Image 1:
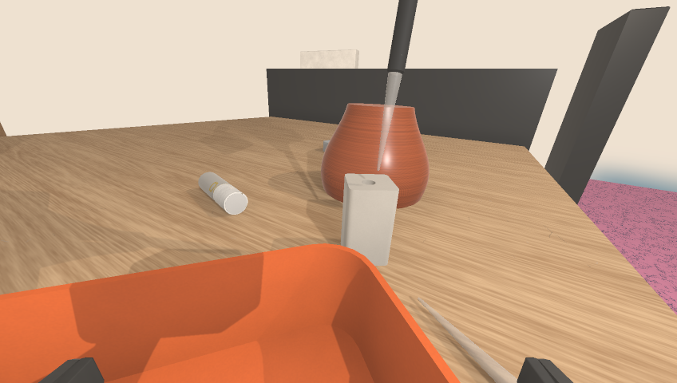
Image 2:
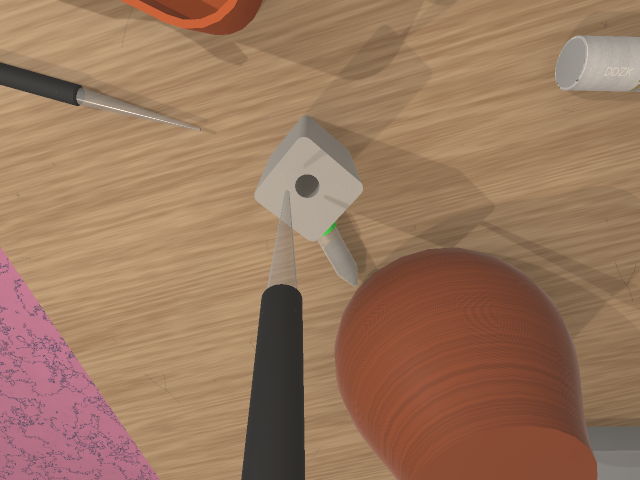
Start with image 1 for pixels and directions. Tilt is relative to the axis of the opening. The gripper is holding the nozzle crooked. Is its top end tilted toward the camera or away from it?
away

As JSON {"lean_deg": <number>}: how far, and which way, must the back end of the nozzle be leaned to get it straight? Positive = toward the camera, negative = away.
{"lean_deg": 8}

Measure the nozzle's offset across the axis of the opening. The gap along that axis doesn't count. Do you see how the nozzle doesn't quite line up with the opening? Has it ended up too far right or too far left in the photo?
It's ended up too far right.

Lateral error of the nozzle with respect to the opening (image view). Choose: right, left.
Right

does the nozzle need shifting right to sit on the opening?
no

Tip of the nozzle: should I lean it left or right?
Right.

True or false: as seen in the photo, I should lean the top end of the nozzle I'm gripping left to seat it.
True

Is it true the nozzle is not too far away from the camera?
Yes

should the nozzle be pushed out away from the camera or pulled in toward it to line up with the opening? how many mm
pushed out away from the camera, 5 mm

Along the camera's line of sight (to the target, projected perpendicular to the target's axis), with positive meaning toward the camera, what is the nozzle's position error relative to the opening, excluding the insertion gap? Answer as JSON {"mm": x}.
{"mm": 5}
